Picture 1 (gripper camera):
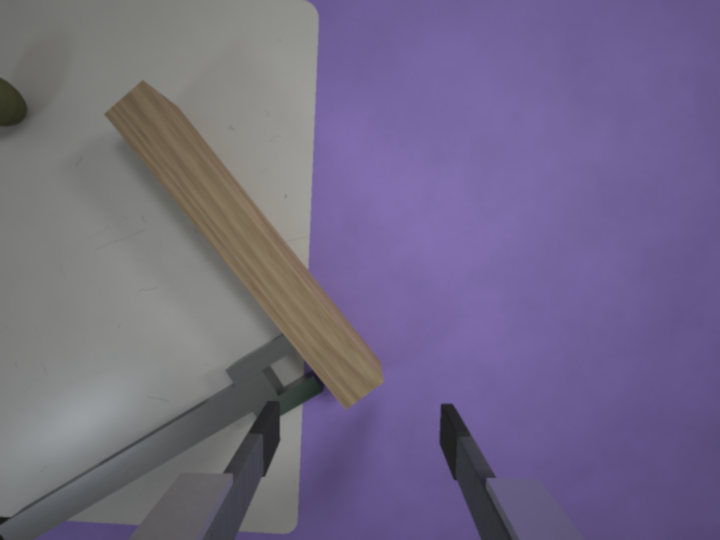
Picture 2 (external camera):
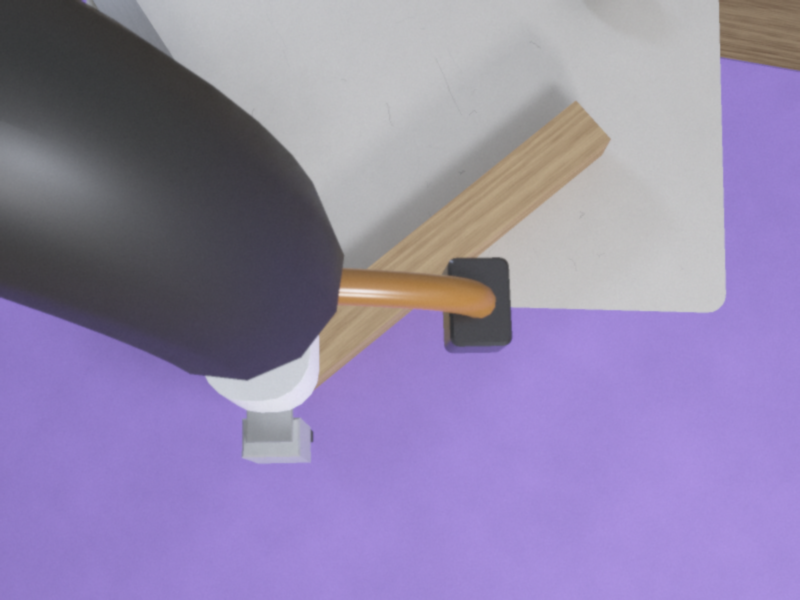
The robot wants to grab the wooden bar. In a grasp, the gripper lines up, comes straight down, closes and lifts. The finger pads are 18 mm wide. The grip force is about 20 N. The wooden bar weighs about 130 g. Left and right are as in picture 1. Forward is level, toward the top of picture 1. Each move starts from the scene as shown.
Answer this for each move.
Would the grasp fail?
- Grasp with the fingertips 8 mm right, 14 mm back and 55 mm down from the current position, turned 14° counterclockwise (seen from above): Yes
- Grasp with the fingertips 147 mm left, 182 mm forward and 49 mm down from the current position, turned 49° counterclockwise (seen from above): Yes
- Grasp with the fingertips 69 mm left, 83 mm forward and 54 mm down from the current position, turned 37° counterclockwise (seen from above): No
